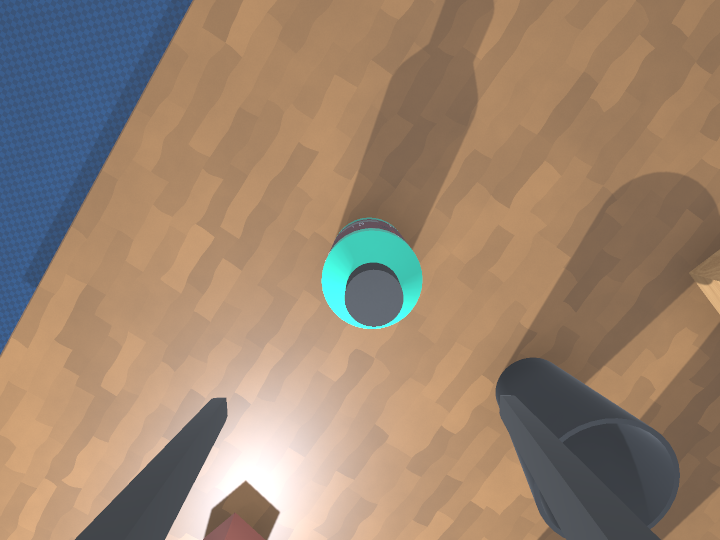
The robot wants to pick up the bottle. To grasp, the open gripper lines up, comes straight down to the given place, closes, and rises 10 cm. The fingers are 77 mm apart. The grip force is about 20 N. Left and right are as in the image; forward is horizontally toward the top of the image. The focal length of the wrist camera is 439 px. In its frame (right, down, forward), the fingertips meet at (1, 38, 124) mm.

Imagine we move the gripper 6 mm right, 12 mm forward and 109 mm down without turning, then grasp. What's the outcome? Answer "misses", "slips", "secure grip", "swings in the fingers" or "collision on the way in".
secure grip

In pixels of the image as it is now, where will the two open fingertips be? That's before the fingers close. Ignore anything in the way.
(299, 280) and (448, 279)

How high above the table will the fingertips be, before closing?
105 mm

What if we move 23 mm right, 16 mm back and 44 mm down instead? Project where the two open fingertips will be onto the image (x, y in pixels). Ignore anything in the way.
(322, 387) and (521, 385)

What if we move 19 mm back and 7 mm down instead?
(238, 452) and (488, 450)
